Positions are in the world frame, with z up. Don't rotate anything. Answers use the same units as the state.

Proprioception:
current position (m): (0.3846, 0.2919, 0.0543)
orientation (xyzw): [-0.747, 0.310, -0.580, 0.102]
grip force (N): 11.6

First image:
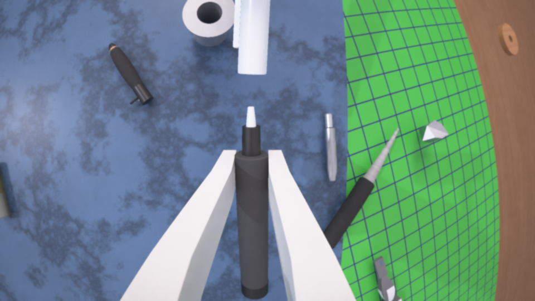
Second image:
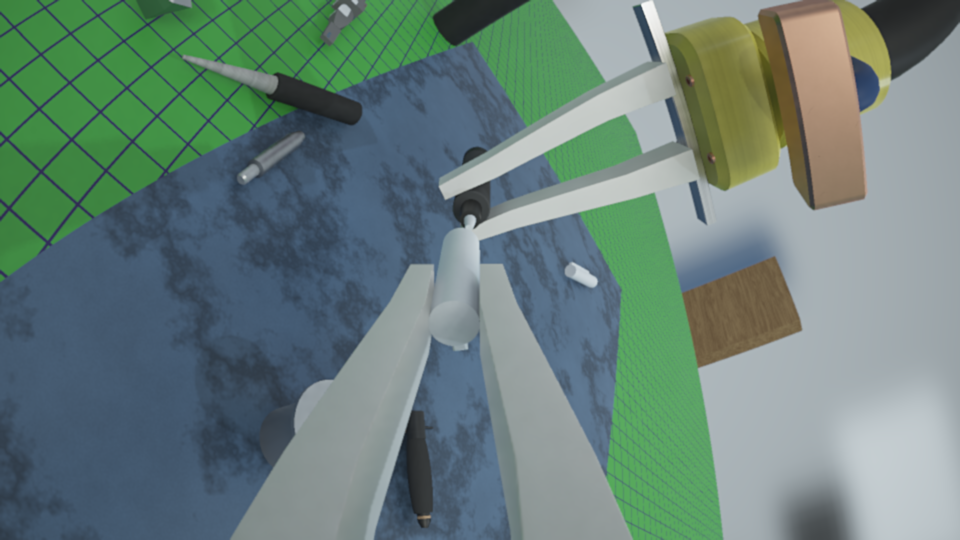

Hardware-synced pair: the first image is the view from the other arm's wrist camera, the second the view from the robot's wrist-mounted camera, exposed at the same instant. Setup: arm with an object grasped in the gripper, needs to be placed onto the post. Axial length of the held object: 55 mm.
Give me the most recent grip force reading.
11.6 N
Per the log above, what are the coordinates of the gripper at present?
(0.3846, 0.2919, 0.0543)
